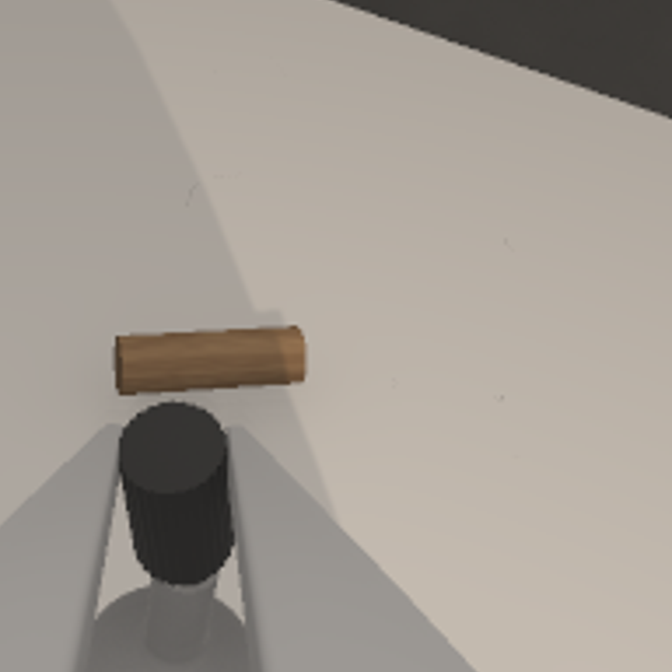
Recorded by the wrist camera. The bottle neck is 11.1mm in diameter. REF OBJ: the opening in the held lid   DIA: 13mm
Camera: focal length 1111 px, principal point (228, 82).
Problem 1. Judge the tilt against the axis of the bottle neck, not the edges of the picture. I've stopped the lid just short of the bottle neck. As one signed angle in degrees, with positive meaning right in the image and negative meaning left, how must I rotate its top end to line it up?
10°
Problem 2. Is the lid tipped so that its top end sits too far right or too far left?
left
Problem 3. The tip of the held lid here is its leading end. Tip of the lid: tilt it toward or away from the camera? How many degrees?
Toward, 6°
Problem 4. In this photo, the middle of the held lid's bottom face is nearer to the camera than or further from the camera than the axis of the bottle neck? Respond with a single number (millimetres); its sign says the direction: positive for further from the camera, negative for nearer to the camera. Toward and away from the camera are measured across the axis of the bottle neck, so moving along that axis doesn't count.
-0.7
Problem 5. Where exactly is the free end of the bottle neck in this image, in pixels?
(187, 562)
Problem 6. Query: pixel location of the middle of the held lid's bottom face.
(184, 538)
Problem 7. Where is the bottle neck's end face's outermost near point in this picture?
(182, 591)
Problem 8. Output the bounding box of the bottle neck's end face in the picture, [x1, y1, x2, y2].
[154, 533, 220, 592]
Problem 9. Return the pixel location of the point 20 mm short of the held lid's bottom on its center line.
(173, 463)
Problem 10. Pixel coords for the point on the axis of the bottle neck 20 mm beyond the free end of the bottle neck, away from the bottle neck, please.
(200, 482)
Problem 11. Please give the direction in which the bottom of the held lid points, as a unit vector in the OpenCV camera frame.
[0.06, 0.81, 0.58]
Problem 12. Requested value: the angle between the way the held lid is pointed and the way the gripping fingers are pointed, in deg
53°
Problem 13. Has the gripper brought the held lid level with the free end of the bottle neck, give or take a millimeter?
No
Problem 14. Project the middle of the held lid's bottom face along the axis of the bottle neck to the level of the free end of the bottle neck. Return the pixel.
(179, 564)
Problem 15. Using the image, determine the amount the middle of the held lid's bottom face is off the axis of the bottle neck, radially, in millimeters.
1.4 mm
